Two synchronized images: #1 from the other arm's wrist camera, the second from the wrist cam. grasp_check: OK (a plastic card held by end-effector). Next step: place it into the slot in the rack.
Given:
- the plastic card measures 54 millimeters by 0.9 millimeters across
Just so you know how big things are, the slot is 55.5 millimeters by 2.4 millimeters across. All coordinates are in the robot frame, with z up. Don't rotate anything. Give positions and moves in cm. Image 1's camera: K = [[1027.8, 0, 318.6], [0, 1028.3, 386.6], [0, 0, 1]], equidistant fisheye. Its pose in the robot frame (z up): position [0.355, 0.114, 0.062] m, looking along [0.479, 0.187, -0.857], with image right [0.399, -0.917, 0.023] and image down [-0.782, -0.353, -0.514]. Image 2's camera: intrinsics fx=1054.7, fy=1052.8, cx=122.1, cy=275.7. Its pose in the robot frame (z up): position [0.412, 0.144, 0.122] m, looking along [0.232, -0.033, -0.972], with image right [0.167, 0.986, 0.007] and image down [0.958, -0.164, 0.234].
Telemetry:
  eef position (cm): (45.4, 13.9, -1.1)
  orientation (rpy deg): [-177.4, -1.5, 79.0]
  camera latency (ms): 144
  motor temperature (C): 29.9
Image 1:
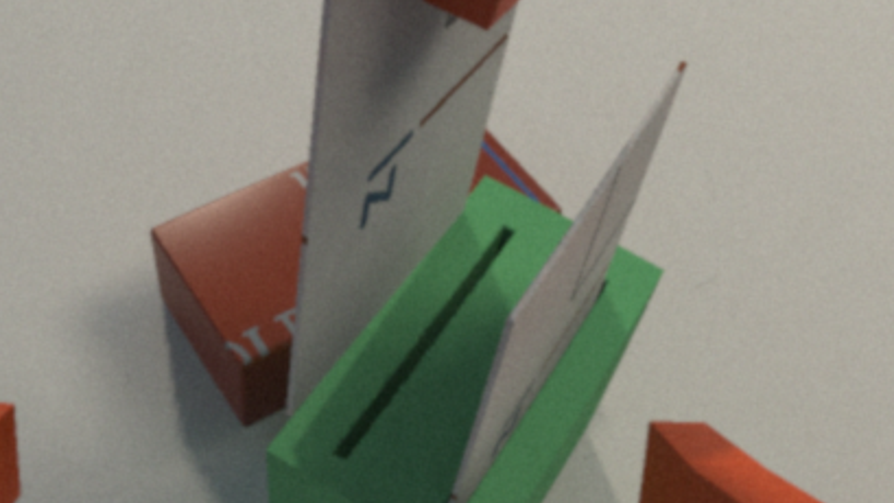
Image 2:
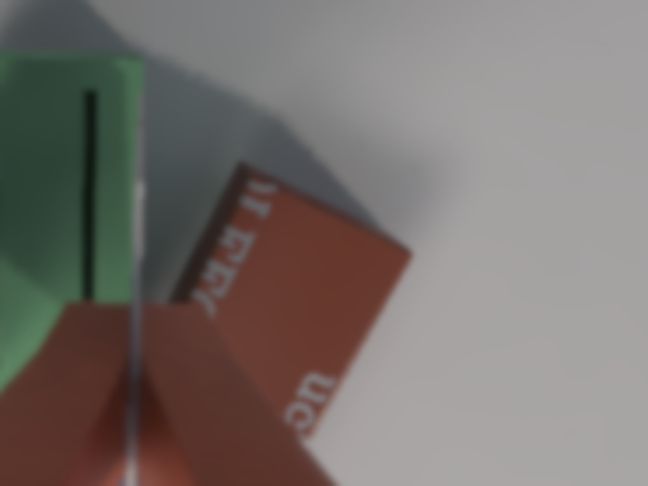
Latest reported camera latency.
144 ms
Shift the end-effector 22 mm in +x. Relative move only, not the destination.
(2.2, 0.0, 0.0)
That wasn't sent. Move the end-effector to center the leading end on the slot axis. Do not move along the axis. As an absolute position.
(45.3, 13.0, -1.1)
